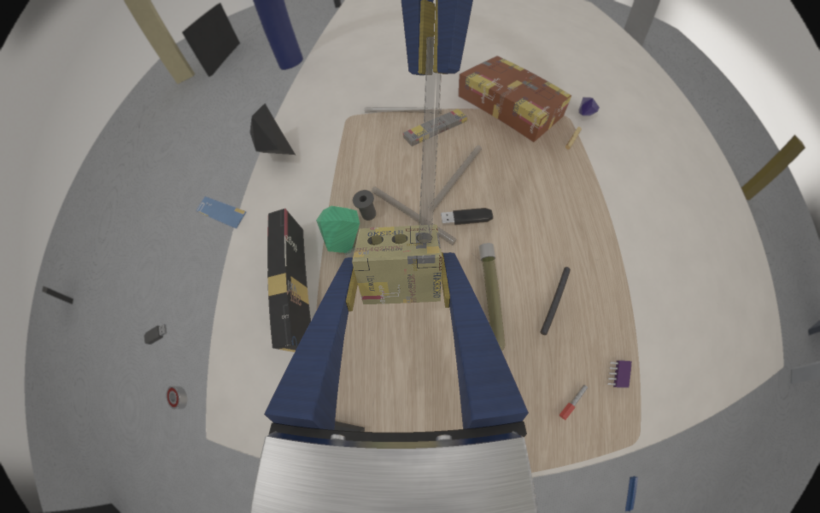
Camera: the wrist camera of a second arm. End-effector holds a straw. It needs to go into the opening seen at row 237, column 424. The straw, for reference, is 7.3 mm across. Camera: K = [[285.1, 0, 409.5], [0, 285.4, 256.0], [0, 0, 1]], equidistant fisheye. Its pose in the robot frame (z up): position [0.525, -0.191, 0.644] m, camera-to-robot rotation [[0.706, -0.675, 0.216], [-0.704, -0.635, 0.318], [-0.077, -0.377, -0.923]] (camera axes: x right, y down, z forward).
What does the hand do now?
Tilt the straw's back end 5° to the left and 11° nearer to the camera, pivoting on its tip. Shift the straw 5 mm further from the camera. Then push it straight in.
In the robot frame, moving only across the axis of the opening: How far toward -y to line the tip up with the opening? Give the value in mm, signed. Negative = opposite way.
-3
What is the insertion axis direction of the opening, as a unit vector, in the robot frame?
[-0.33, -0.31, -0.89]
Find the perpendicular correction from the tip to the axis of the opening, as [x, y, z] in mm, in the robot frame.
[3.0, 3.5, -2.3]
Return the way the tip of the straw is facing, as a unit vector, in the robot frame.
[-0.50, -0.37, -0.78]
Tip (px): (424, 240)
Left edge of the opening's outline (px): (416, 237)
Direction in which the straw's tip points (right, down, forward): [-0.03, 0.87, 0.50]
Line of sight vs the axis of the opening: 53°
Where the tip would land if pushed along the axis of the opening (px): (424, 243)
